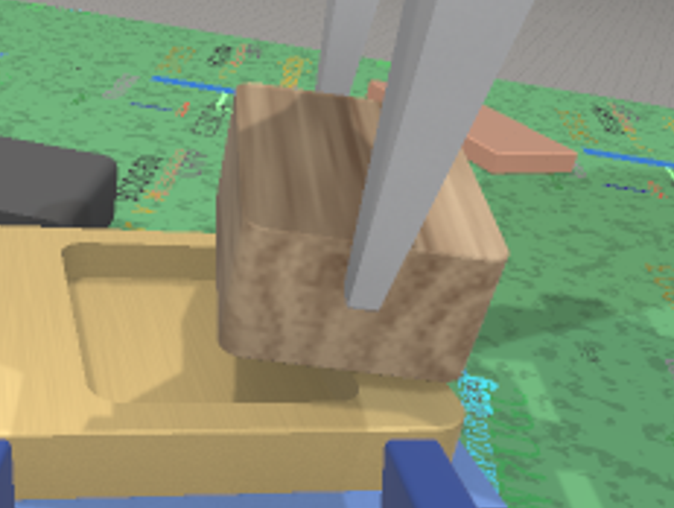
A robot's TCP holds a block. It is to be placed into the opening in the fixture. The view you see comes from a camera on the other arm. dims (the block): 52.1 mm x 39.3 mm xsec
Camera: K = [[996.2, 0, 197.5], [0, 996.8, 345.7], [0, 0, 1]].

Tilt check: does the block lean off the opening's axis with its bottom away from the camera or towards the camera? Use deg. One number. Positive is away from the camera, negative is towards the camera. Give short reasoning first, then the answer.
Bottom at [326, 278]
20 mm back along its center line: [354, 176]
If it were straight, that would be at [349, 169]
The difference has a component of 5.2 px towards the camera
At about 1.95 px/mm, that's 5.2 / 1.95 = 2.7 mm
Its top leans asin(2.7 / 20) = 8° that way, so its bottom points away from the camera
So: 8

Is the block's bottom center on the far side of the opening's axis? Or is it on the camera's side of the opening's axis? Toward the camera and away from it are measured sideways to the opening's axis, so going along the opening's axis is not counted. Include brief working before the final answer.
Bottom at [326, 278], opening at [197, 313]
Gap along the axis ≈ 5.5 mm
Pushed straight in, it lands at [321, 305]
Its miss has a component of 28.1 px away from the camera
Scale that way ≈ 2.58 px/mm
Offset = 28.1 / 2.58 = 10.9 mm
So: Far side

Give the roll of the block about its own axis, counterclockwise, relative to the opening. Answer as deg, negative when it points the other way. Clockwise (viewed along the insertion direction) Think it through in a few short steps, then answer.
Across its bottom, its midline runs from [216, 263] to [435, 292]
Matched to the opening, that would run from [218, 275] to [430, 280]
So it's rolled about 11° clockwise
So: -11

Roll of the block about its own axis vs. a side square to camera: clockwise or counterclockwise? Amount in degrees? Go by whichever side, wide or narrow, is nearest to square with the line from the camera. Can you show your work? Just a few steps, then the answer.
Across its bottom, its midline runs from [216, 263] to [435, 292]
Square to the camera, that would run from [218, 250] to [437, 306]
So it's rolled about 13° counterclockwise
So: Counterclockwise, 13°

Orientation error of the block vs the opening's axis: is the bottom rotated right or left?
Left

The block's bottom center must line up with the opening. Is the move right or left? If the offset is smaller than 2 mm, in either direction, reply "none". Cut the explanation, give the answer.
Left
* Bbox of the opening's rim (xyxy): [59, 241, 368, 403]
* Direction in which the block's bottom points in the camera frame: [-0.15, 0.79, 0.60]
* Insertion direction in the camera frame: [-0.12, 0.86, 0.49]
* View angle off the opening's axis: 63°
